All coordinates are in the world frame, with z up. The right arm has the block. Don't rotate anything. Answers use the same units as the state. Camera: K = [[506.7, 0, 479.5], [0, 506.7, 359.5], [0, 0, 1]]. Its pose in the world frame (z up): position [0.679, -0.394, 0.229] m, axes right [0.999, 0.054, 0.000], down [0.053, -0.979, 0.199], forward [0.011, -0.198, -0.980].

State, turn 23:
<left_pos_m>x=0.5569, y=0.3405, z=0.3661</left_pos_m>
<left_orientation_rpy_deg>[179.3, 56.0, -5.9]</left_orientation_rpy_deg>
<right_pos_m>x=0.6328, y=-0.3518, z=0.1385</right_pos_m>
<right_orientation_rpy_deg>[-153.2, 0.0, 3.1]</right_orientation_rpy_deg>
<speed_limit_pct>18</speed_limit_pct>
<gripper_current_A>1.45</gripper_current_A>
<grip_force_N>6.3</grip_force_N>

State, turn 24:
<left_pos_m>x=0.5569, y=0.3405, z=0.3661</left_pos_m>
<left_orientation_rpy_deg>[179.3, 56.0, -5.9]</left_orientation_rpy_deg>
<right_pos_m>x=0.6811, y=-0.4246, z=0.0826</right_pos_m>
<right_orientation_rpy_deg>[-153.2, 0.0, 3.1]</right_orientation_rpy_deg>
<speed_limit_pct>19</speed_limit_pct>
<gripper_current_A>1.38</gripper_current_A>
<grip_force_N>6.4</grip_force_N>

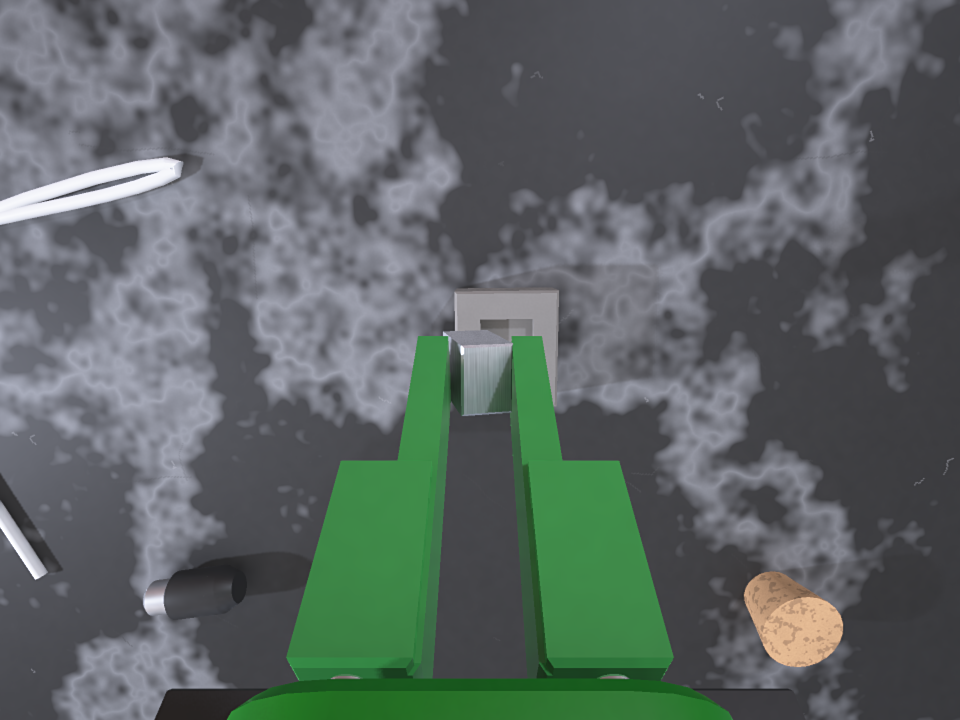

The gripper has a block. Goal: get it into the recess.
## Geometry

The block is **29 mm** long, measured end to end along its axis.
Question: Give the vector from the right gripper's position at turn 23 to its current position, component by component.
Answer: x=0.0483, y=-0.0728, z=-0.0559
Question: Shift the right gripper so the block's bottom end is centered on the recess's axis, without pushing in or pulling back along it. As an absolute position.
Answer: x=0.6975, y=-0.4292, z=0.0826
